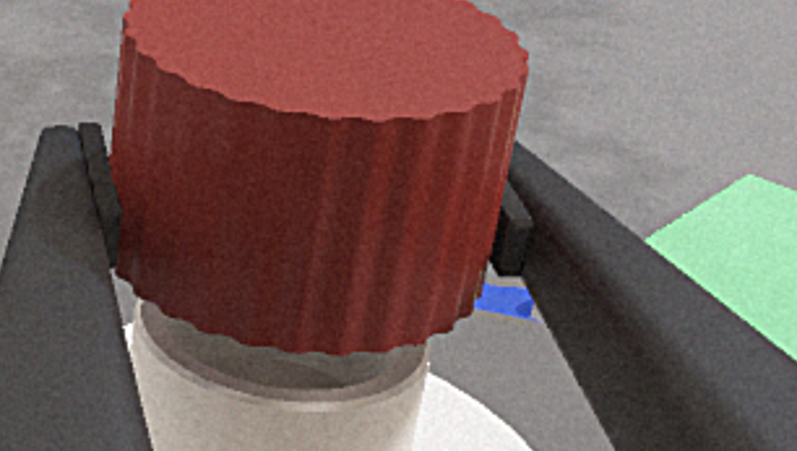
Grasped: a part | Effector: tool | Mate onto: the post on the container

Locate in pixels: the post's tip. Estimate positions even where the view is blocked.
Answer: (281, 322)
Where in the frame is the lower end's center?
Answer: (289, 253)
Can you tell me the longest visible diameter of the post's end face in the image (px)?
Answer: 287
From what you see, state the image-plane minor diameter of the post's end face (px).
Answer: 144
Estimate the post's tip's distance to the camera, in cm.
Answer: 14.2 cm
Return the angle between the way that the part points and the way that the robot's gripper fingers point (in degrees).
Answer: 90
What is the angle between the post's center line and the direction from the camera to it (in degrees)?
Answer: 59
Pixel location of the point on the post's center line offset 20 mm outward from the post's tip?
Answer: (318, 82)
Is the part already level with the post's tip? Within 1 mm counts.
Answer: No
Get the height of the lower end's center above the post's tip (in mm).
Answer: 6
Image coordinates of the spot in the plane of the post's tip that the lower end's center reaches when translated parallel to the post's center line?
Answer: (279, 322)
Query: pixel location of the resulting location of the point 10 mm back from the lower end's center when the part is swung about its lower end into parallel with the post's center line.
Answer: (308, 132)
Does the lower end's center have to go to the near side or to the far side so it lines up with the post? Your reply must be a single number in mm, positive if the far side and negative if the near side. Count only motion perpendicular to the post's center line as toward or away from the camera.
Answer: 0
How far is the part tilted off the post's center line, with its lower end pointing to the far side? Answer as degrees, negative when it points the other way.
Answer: 0
